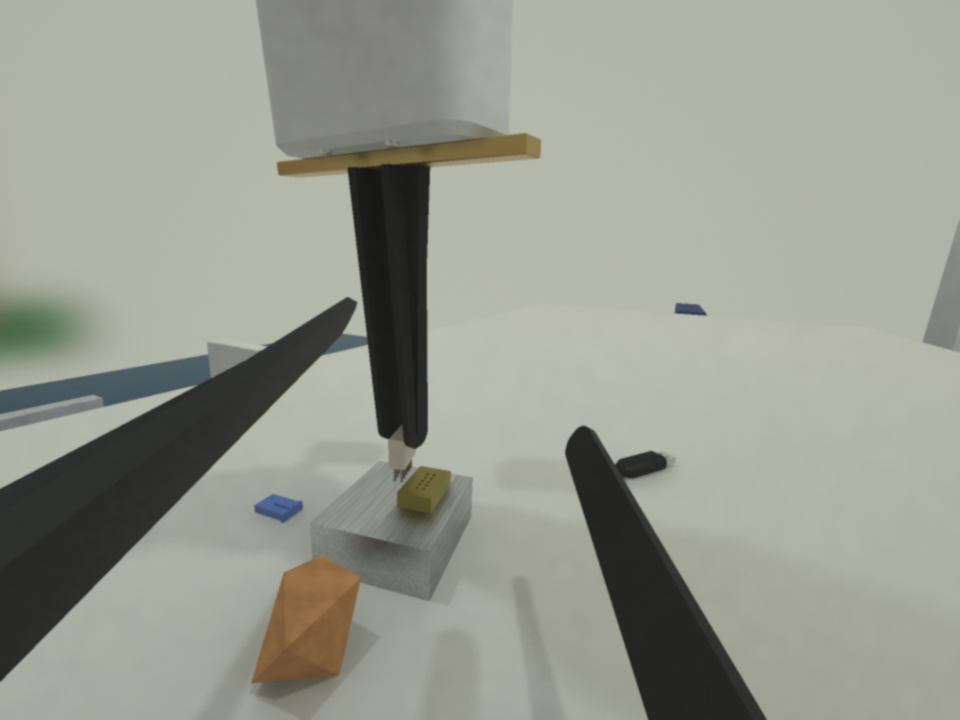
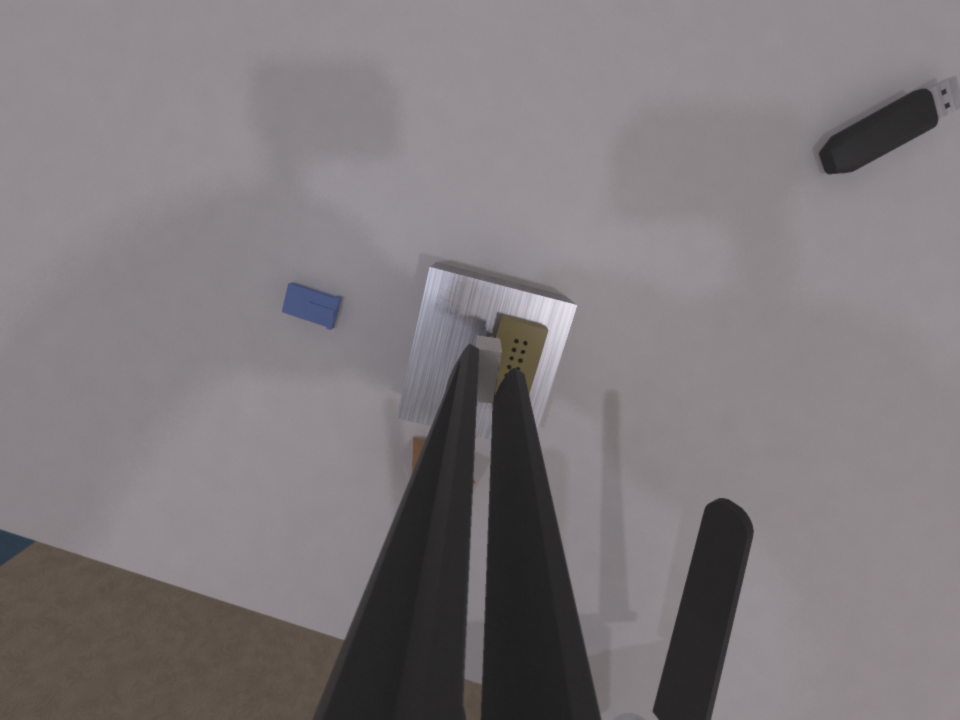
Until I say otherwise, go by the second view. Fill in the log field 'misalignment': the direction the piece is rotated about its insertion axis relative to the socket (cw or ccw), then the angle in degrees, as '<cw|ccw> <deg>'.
ccw 6
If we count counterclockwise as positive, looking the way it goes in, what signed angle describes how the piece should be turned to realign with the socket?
-6°
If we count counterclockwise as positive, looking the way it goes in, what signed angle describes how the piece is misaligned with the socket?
6°
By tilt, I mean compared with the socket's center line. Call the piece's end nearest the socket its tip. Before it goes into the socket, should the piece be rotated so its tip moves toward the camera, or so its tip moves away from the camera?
It should be rotated so its tip moves away from the camera.
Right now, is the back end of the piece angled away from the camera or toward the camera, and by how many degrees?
Away from the camera, 2 degrees
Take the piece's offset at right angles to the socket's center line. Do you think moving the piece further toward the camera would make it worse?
Yes
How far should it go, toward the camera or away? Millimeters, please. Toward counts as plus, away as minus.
-4.2 mm
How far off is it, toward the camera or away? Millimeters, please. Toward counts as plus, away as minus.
+4.2 mm
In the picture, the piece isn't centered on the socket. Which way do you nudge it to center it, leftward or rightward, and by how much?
Rightward, 11.3 mm
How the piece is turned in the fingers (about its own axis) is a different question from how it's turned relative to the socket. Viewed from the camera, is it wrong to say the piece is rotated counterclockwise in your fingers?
No
